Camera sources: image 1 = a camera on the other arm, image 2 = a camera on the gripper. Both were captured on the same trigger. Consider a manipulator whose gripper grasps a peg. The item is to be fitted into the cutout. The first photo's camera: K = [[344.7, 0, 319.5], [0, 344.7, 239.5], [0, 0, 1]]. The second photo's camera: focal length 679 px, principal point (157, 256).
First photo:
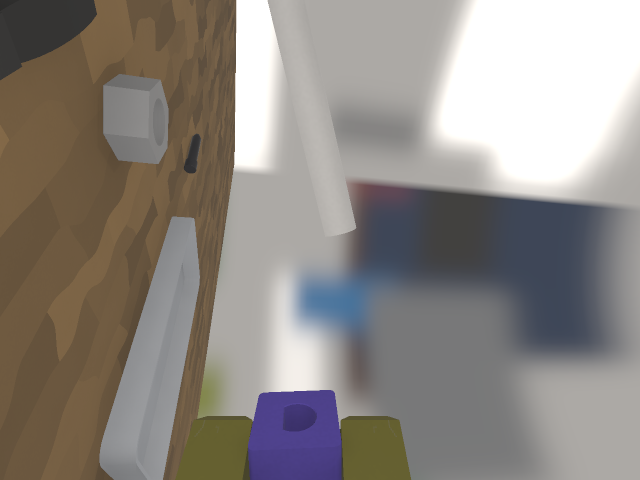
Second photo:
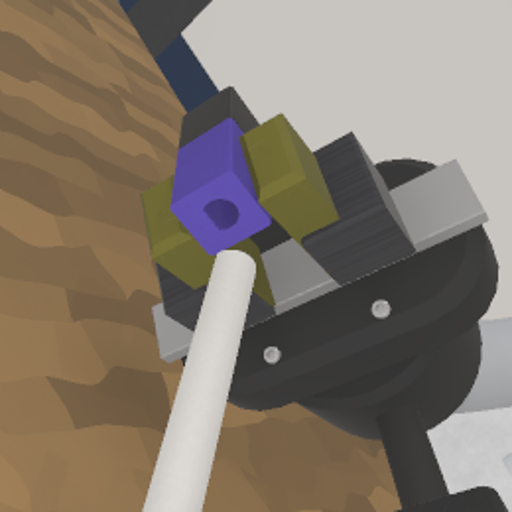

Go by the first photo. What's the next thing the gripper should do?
Swing the peg's rear end 13° to the right, pivoting on its tip. Turn it 19° anticlockwise, as seen from its rear end. Move the peg 10 mm to the left and 10 mm toward the viewer. Then push it straight in.
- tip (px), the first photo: (338, 231)
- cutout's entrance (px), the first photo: (296, 416)
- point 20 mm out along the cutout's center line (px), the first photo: (293, 327)
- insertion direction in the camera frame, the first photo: [0.02, 0.98, 0.17]
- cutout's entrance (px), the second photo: (220, 215)
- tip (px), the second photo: (234, 266)
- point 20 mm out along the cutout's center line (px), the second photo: (219, 267)
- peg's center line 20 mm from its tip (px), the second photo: (211, 353)
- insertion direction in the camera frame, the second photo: [0.09, -0.60, 0.80]
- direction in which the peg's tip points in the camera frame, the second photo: [0.26, -0.68, 0.68]
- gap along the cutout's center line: 38 mm
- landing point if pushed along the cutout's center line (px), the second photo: (233, 162)
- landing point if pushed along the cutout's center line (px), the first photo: (339, 386)
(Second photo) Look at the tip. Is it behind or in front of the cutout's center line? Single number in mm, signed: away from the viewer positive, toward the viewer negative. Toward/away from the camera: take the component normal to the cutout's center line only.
-14
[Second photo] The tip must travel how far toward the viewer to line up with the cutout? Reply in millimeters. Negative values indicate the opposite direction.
-14
